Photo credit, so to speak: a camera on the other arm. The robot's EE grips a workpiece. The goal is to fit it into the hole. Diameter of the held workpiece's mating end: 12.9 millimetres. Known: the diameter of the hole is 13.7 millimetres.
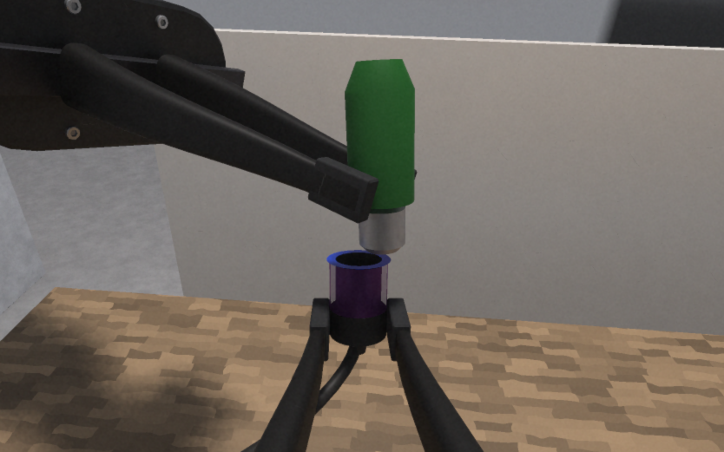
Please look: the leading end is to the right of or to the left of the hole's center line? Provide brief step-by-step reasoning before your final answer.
Leading end at (382, 249), hole at (358, 259)
Gap along the axis ≈ 4.3 mm
Pushed straight in, it lands at (382, 263)
Its miss has a component of 23.4 px to the right
Scale that way ≈ 3.46 px/mm
Offset = 23.4 / 3.46 = 6.8 mm
So: right

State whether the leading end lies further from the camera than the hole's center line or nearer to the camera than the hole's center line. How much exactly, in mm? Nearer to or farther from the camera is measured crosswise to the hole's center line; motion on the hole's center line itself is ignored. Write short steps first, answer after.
Leading end at (382, 249), hole at (358, 259)
Gap along the axis ≈ 4.3 mm
Pushed straight in, it lands at (382, 263)
Its miss has a component of 4.0 px nearer to the camera
Scale that way ≈ 1.04 px/mm
Offset = 4.0 / 1.04 = 3.8 mm
So: nearer, 3.8 mm

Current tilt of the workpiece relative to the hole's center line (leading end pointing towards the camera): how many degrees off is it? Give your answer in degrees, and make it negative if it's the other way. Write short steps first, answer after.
If it were straight, the workpiece would be seen about 74° from end-on
It's seen about 70° from end-on
Its tail end leans 74 - 70 = 4° nearer to the camera, so its leading end points further from the camera
So: -4

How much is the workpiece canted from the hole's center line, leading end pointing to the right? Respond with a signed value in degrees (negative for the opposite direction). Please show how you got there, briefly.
Leading end at (382, 249)
30 mm back along its center line: (380, 140)
If it were straight, that would be at (385, 140)
The difference has a component of 4.7 px to the left
At about 3.82 px/mm, that's 4.7 / 3.82 = 1.2 mm
Its tail end leans asin(1.2 / 30) = 2° that way, so its leading end points to the right
So: 2
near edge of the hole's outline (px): (358, 266)
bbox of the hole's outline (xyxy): [335, 252, 382, 266]
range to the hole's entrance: 13.8 cm
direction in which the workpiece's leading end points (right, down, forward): [0.05, 0.94, 0.34]
